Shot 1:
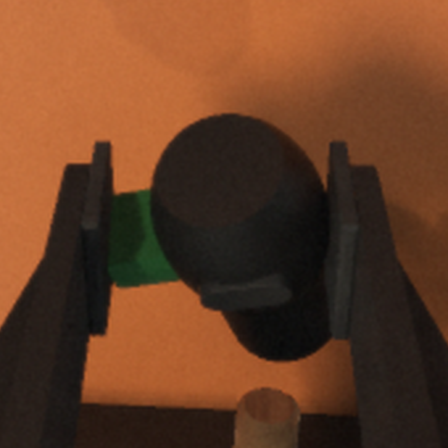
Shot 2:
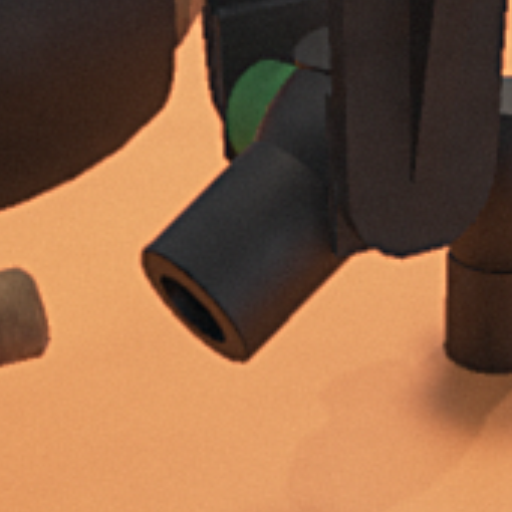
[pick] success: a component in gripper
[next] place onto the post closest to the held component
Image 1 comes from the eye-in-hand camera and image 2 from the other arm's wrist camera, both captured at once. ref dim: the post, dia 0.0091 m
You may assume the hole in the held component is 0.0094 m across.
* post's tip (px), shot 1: (269, 405)
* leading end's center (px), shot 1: (285, 308)
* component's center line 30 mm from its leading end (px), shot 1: (236, 206)
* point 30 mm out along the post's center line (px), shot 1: (286, 239)
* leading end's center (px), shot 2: (192, 309)
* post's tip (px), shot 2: (39, 309)
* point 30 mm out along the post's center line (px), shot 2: (316, 244)
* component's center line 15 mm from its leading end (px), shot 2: (290, 211)
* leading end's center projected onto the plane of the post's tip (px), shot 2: (48, 344)
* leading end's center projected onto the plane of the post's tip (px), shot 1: (276, 388)
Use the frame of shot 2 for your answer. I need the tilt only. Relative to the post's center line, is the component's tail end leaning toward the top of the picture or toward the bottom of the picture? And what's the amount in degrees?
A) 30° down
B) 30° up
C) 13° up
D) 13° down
B
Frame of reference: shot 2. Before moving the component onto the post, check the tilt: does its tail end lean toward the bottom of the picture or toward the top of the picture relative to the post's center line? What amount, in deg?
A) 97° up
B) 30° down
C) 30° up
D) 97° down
C
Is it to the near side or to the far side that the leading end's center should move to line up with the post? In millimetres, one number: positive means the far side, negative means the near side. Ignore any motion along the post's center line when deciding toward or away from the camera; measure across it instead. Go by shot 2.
-1
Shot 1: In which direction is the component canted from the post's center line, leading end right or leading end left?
right
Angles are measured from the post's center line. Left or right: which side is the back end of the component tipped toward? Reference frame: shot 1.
Left
